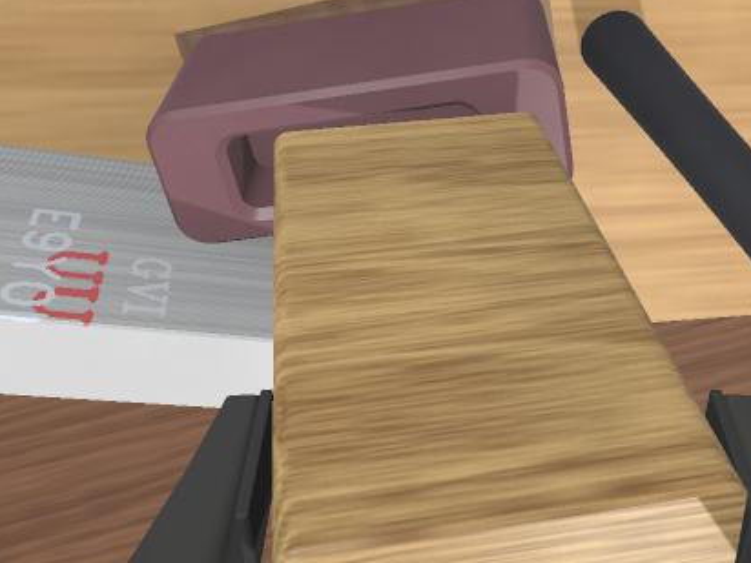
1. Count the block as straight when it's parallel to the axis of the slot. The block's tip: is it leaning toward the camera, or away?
away
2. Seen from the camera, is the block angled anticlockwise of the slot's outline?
No
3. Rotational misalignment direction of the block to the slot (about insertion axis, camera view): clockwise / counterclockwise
clockwise
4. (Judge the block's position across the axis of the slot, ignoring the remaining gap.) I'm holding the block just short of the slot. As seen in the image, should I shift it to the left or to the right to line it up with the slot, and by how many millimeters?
To the left, 11.1 mm
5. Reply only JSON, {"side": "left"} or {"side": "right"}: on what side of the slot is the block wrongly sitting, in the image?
{"side": "right"}
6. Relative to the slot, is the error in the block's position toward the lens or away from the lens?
Toward the lens
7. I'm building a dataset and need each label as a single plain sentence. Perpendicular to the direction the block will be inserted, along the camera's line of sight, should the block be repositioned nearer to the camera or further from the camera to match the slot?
It should be repositioned further from the camera.
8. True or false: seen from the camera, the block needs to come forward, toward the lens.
False
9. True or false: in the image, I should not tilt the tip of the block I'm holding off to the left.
True
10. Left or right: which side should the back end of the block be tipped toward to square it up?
Left
